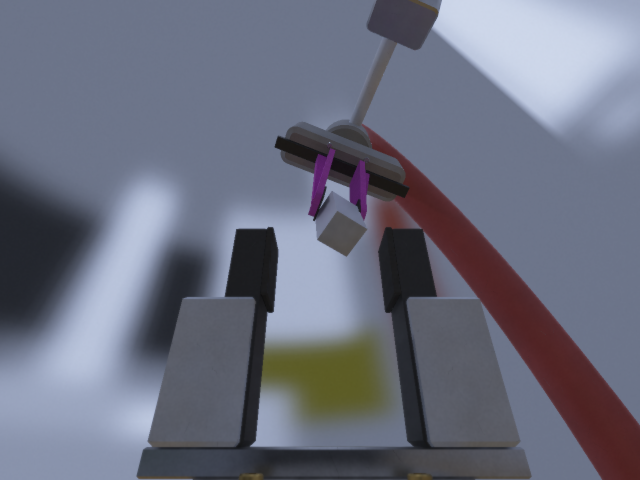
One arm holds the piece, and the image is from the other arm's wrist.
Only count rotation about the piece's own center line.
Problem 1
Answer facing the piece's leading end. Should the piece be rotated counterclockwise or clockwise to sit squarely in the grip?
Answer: counterclockwise

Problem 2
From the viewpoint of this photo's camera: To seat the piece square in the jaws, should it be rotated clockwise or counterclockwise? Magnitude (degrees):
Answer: 12° counterclockwise

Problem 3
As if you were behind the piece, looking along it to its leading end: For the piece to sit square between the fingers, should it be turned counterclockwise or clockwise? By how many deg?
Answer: 12° clockwise

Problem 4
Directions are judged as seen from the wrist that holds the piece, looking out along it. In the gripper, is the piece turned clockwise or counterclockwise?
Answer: counterclockwise
